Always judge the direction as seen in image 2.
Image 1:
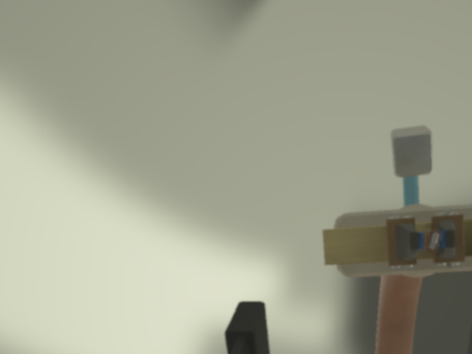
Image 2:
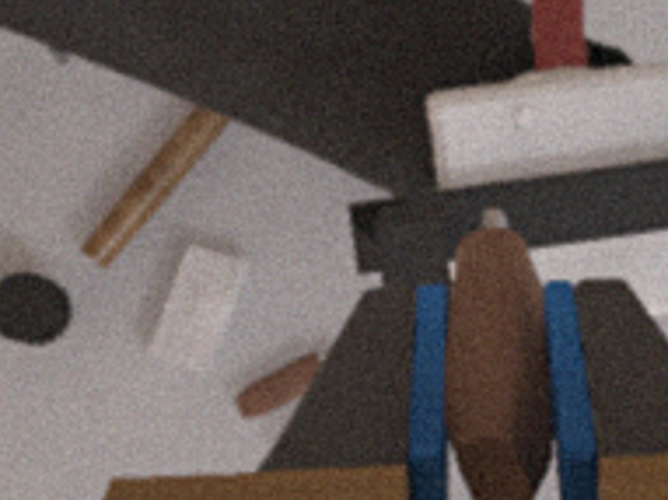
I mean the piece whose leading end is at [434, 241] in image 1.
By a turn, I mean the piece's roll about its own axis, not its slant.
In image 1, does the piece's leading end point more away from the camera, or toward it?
toward
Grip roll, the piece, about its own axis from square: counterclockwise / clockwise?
counterclockwise
